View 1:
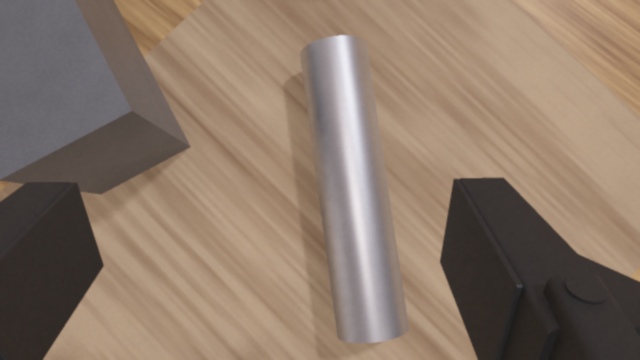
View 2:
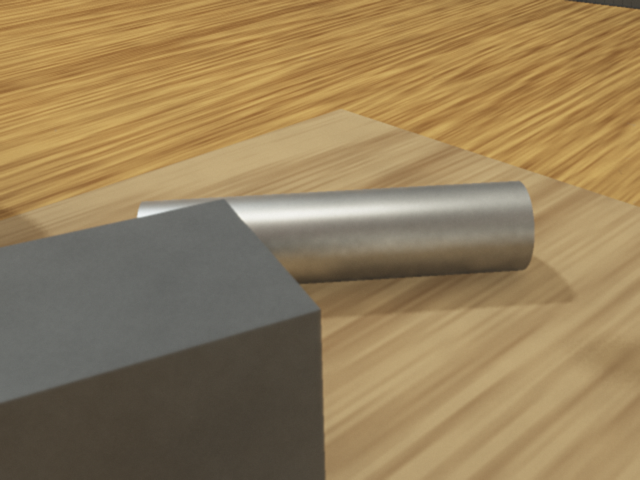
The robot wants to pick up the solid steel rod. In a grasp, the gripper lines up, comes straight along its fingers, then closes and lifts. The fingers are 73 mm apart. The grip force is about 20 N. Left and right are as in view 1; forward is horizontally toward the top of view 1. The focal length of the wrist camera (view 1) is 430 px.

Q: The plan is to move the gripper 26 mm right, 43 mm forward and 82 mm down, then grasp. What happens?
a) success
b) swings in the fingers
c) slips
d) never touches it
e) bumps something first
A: d

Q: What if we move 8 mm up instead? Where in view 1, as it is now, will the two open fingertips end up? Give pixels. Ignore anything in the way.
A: (69, 226) and (458, 222)

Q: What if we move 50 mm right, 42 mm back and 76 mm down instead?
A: (326, 339) and (521, 337)

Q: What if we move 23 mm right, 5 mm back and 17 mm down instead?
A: (221, 248) and (521, 245)

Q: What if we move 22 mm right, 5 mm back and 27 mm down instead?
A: (224, 244) and (497, 241)

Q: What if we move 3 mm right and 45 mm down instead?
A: (176, 225) and (411, 222)

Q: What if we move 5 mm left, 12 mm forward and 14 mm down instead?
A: (104, 173) and (407, 171)

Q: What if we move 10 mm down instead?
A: (115, 225) and (432, 222)

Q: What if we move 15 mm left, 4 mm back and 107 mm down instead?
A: (181, 233) and (342, 232)
